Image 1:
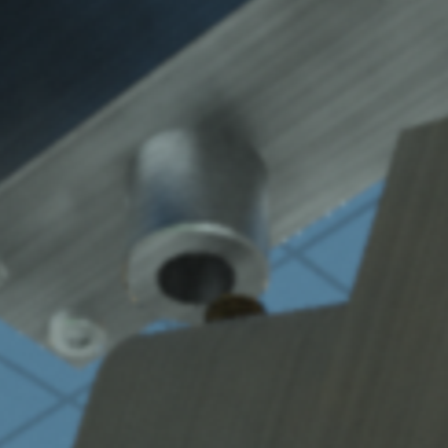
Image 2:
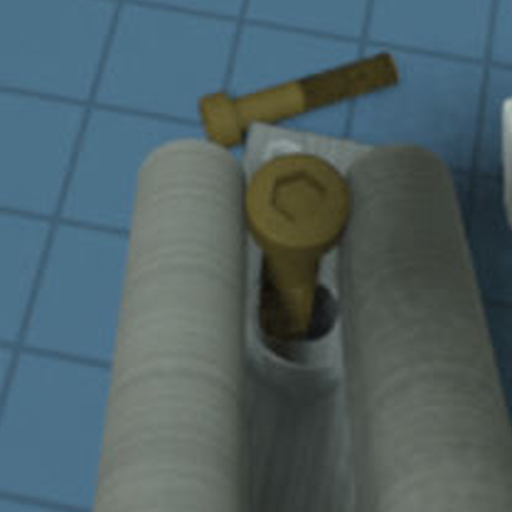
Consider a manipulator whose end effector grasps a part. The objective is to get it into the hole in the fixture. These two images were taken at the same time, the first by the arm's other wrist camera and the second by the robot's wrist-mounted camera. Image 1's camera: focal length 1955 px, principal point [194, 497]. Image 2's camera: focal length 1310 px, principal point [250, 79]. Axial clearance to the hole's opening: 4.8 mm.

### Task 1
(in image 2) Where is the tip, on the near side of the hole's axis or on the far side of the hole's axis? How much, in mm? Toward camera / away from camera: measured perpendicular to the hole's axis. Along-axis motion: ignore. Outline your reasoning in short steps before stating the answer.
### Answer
Image 2: tip at [284, 317], hole at [305, 310]
Image 1: tip at [236, 313], hole at [196, 278]
Let g be the gap along the axis, d the offset away from image 2's camera, and s the offset to the right in image 2
s ≈ -2.3 mm
In image 2 it looks -1.2 mm out along the axis: 0.34 g + 0.94 d + 0.02 s = -1.2
In image 1 it looks 3.1 mm out along the axis: 0.74 g + 0.5 d - 0.45 s = 3.1
Solving: g = 4.8 mm, d = -3.0 mm
So: near side, 3.0 mm

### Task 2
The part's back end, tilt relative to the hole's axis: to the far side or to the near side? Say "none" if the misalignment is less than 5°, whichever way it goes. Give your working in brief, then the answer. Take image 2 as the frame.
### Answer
If it were straight, the part would be seen about 20° from end-on
It's seen about 20° from end-on
Its back end leans 20 - 20 = 0°
So: none

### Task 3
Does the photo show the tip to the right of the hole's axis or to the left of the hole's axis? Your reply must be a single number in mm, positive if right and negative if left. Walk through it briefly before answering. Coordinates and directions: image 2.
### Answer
Tip at [284, 317], hole at [305, 310]
Gap along the axis ≈ 4.8 mm
Pushed straight in, it lands at [282, 332]
Its miss has a component of 20.2 px left
Scale that way ≈ 8.85 px/mm
Offset = 20.2 / 8.85 = 2.3 mm
So: -2.3
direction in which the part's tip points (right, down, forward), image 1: [0.01, -0.81, 0.59]
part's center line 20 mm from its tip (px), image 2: [292, 248]
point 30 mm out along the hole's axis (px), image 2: [322, 200]
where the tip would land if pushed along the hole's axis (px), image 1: [235, 274]
